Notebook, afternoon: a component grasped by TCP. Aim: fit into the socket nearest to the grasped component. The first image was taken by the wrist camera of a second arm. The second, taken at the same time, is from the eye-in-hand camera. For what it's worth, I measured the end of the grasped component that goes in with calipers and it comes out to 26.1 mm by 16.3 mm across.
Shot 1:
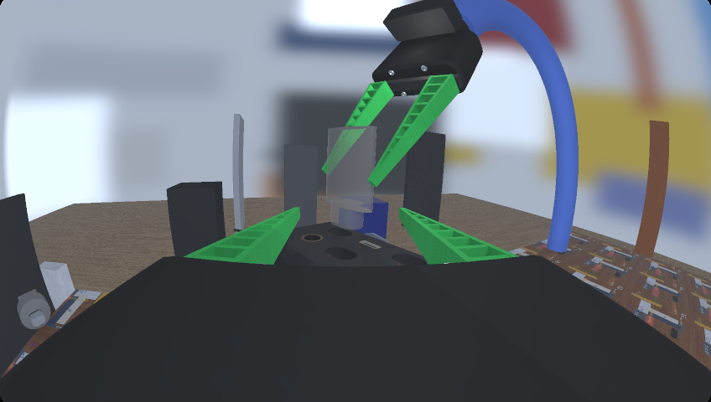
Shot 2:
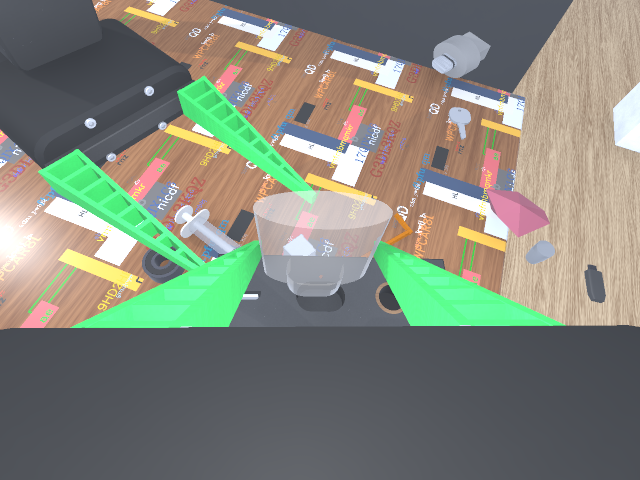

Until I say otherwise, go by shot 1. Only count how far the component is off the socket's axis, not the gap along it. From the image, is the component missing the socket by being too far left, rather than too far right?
No

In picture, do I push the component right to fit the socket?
No

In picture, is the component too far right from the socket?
Yes

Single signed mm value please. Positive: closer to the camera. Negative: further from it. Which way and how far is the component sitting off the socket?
3.9
